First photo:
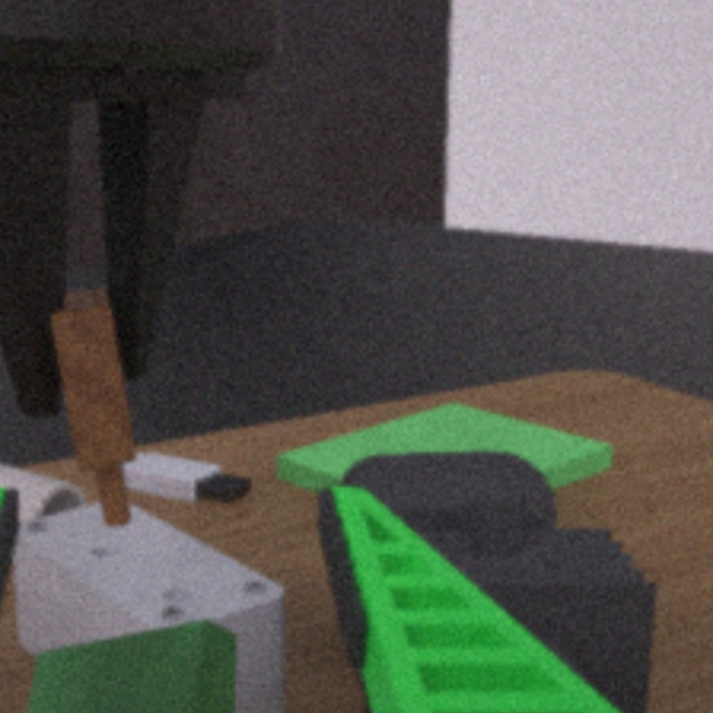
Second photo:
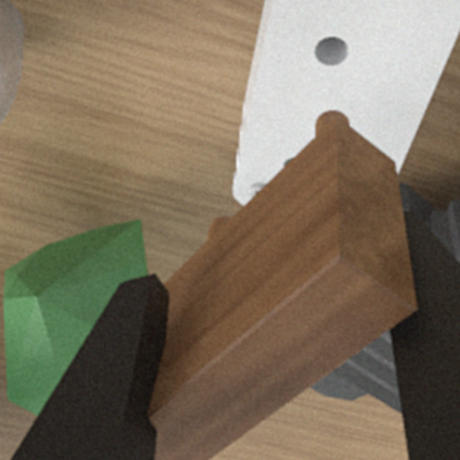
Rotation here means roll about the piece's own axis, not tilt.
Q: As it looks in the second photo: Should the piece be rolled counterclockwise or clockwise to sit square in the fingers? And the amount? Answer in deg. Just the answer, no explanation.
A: Clockwise, 30 degrees
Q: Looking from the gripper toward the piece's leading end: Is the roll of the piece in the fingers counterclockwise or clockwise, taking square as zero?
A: Counterclockwise
